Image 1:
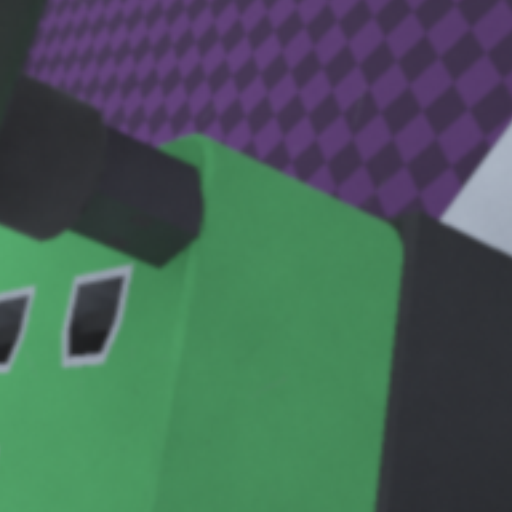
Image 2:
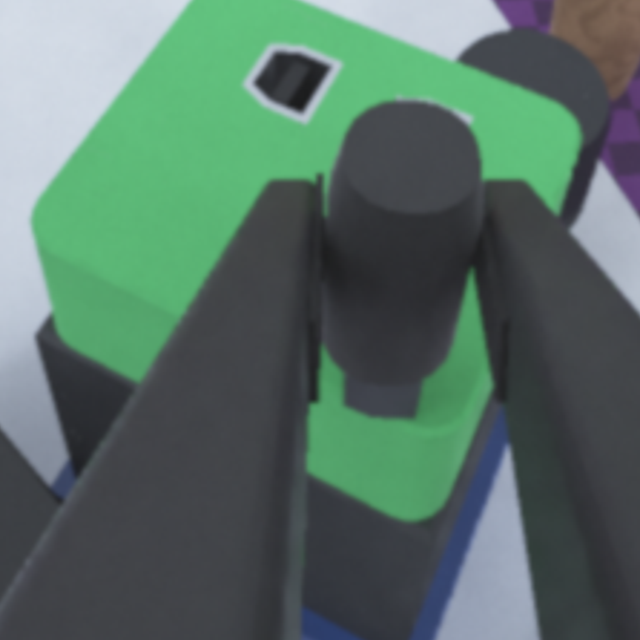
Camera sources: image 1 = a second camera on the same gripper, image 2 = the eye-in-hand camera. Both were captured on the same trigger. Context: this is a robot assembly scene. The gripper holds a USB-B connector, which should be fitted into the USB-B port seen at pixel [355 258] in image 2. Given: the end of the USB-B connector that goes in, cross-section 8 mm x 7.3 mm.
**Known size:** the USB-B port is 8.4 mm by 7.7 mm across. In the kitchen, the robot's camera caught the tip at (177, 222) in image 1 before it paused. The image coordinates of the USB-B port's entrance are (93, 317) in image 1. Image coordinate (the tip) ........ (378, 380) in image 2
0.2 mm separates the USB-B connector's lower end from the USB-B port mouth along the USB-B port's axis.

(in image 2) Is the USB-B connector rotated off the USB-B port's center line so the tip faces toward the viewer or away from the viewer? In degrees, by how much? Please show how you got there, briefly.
Tip at (378, 380)
30 mm back along its center line: (401, 225)
If it were straight, that would be at (401, 225)
The difference has a component of 0.0 px toward the viewer
At about 10.49 px/mm, that's 0.0 / 10.49 = 0.0 mm
Its rear end leans asin(0.0 / 30) = 0° that way
Answer: 0°
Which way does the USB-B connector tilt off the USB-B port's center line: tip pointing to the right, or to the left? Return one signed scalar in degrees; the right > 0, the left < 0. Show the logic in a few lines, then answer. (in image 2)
Tip at (378, 380)
30 mm back along its center line: (401, 225)
If it were straight, that would be at (401, 225)
The difference has a component of 0.0 px to the left
At about 11.79 px/mm, that's 0.0 / 11.79 = 0.0 mm
Its rear end leans asin(0.0 / 30) = 0° that way
Answer: 0
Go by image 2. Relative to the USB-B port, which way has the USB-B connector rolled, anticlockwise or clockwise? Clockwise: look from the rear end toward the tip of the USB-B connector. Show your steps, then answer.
Across its tip, its midline runs from (342, 379) to (414, 380)
Matched to the USB-B port, that would run from (346, 364) to (411, 396)
So it's rolled about 26° anticlockwise
Answer: anticlockwise
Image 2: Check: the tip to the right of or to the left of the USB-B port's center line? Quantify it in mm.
right, 4.0 mm
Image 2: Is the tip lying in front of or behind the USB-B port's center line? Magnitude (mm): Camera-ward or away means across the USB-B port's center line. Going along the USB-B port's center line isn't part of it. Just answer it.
in front, 13.2 mm
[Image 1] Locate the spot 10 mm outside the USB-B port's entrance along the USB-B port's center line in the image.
(6, 282)
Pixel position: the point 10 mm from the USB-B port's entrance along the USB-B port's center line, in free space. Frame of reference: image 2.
(360, 209)
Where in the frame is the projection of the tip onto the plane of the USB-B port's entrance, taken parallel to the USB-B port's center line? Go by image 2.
(378, 380)
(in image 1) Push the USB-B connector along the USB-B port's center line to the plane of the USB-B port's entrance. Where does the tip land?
(178, 223)
